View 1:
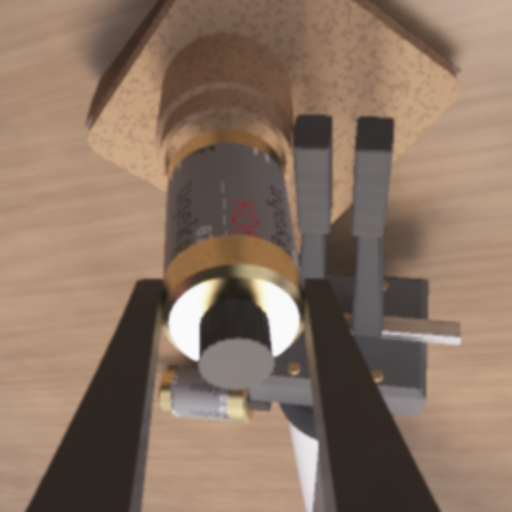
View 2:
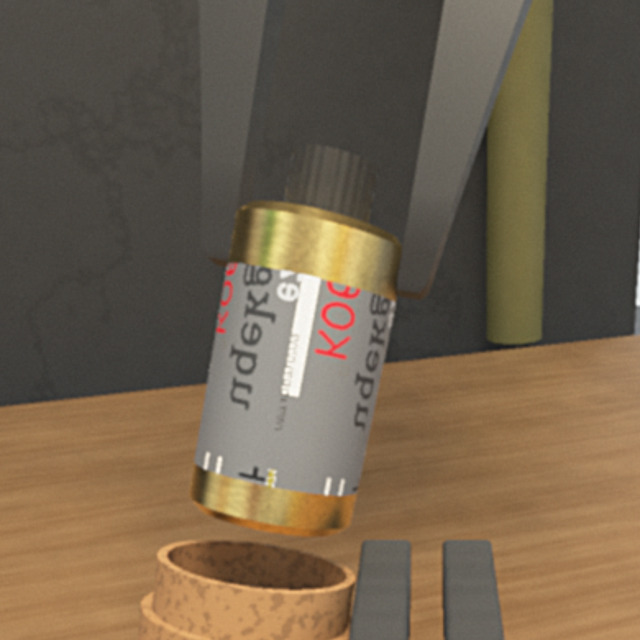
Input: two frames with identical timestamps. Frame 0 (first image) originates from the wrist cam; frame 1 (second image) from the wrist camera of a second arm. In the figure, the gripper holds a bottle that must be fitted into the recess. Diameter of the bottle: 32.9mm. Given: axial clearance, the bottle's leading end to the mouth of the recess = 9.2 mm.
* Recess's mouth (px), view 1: (225, 166)
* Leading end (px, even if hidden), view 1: (225, 175)
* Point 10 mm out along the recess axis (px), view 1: (225, 186)
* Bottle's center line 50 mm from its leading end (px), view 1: (232, 297)
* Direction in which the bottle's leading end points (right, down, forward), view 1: [-0.04, -0.68, 0.74]
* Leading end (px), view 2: (269, 517)
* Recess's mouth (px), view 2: (258, 564)
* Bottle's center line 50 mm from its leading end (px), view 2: (315, 269)
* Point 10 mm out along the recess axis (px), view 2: (265, 516)
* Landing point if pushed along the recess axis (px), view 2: (263, 561)
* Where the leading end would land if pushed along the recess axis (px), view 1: (225, 157)
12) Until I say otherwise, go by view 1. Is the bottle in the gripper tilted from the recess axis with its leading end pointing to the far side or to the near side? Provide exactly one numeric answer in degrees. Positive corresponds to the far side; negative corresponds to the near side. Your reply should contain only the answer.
1
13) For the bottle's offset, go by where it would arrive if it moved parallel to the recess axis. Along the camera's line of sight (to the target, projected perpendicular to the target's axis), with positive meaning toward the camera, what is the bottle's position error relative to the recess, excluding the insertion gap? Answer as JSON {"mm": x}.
{"mm": 3}
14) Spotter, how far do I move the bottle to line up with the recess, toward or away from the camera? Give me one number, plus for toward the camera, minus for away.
-3 mm
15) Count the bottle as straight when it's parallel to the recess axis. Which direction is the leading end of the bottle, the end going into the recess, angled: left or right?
left
